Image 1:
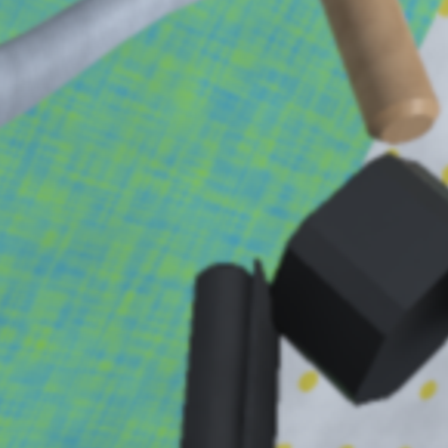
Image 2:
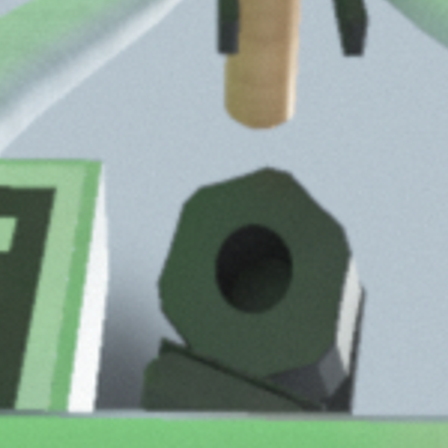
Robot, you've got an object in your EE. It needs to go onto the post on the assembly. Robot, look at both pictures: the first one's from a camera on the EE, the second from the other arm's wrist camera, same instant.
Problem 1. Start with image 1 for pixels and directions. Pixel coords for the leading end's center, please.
(340, 236)

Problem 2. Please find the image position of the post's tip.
(407, 129)

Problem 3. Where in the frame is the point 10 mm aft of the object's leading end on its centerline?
(411, 298)

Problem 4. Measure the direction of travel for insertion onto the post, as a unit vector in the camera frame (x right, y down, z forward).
[-0.32, -0.83, 0.46]

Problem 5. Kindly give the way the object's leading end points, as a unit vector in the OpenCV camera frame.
[-0.73, -0.59, 0.36]

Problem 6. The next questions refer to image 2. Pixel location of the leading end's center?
(253, 267)

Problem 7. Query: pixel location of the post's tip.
(258, 112)

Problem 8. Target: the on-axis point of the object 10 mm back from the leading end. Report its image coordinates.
(266, 295)

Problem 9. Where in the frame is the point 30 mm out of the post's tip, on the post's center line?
(250, 303)

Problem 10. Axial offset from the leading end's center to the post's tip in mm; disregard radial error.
11.5 mm

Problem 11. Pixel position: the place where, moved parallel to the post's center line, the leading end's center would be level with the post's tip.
(257, 184)

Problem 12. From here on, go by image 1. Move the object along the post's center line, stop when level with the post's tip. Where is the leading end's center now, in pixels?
(310, 142)

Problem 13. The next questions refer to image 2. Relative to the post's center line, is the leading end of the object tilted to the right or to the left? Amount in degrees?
left, 10.0°

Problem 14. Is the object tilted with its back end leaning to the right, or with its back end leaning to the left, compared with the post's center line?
right

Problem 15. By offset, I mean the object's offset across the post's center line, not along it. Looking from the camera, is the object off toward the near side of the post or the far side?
Near side

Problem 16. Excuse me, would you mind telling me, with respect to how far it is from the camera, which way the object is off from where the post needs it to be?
Too near the camera

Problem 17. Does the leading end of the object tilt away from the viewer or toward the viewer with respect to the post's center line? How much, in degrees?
toward, 26.6°
